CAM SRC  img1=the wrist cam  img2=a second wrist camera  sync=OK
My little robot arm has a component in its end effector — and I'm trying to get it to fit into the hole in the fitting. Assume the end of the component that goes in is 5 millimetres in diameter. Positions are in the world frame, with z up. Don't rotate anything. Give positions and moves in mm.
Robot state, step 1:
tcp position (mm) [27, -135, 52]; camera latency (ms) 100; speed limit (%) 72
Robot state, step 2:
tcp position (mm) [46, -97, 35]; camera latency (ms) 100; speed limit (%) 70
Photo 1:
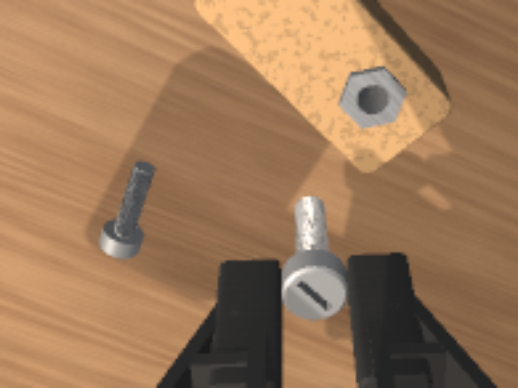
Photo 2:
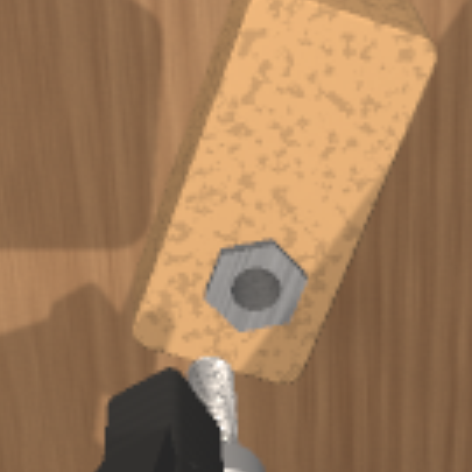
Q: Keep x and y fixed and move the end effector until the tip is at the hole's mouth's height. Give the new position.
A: [46, -97, -4]
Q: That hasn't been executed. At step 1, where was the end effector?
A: [27, -135, 52]
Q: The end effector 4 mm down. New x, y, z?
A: [46, -97, 31]
